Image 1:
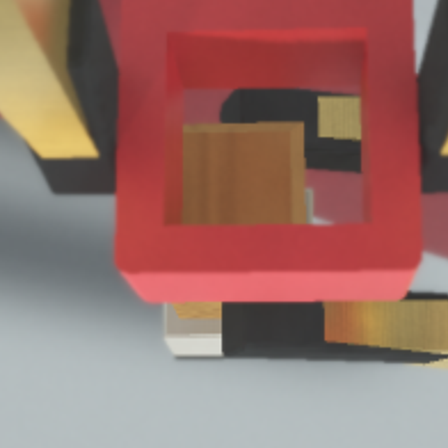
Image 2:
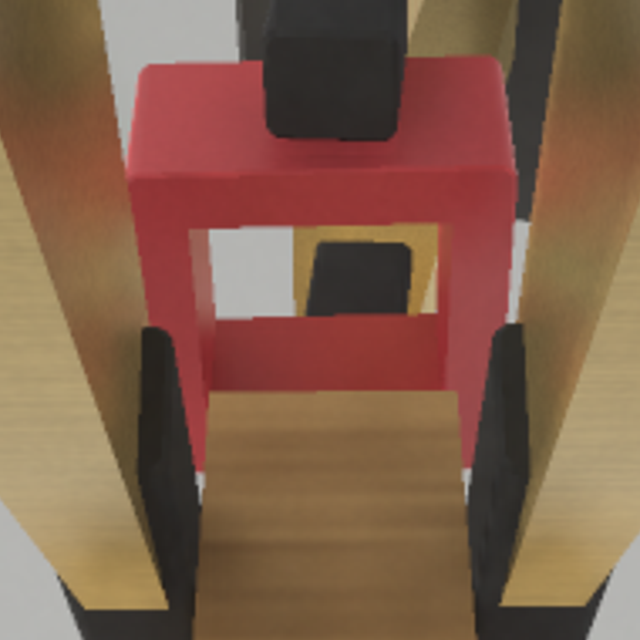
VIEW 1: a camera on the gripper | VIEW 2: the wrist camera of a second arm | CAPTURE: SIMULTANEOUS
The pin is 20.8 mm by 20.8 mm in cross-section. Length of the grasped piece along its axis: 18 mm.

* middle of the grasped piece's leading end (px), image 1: (271, 172)
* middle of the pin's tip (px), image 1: (229, 190)
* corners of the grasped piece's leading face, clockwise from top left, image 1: (143, 52), (399, 46), (408, 300), (138, 303)
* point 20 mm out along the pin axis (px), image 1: (224, 145)
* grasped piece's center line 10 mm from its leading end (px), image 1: (269, 148)
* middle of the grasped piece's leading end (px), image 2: (323, 334)
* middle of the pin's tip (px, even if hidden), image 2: (333, 466)
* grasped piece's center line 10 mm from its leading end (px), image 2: (323, 270)
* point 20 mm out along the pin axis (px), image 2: (332, 325)
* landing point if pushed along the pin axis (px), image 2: (323, 418)
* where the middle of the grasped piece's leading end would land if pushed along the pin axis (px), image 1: (271, 195)
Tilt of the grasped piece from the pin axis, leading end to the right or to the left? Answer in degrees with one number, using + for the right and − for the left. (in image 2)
0
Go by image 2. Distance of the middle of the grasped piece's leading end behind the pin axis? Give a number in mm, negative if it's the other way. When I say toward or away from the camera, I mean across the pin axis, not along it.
-6
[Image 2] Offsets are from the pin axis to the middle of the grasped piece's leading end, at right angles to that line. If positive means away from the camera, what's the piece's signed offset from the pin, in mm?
-6 mm
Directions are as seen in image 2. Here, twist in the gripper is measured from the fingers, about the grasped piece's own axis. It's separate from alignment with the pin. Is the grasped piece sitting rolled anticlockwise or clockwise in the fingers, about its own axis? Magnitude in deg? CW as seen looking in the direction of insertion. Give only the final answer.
0°
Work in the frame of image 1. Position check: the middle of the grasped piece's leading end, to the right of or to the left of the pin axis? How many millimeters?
6 mm right
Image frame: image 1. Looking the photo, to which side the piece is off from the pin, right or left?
Right
